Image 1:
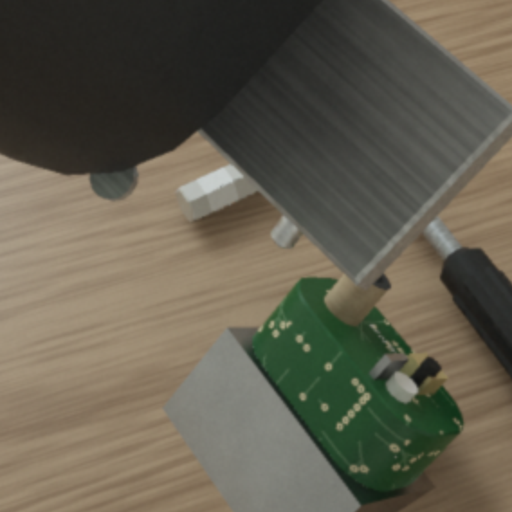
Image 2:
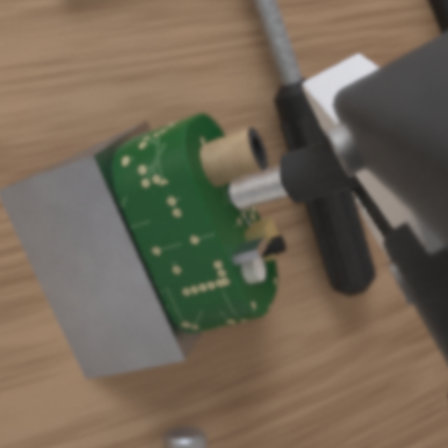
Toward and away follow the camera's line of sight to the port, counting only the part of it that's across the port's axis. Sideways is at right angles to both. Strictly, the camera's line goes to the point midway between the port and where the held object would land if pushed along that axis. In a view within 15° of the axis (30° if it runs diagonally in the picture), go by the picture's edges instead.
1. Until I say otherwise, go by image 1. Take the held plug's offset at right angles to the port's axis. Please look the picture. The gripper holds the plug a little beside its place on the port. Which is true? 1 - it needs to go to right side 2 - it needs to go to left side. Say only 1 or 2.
1
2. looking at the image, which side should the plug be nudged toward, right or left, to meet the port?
right
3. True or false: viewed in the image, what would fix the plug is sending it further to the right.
True
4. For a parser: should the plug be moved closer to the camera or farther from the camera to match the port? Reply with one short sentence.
It should be moved farther from the camera.
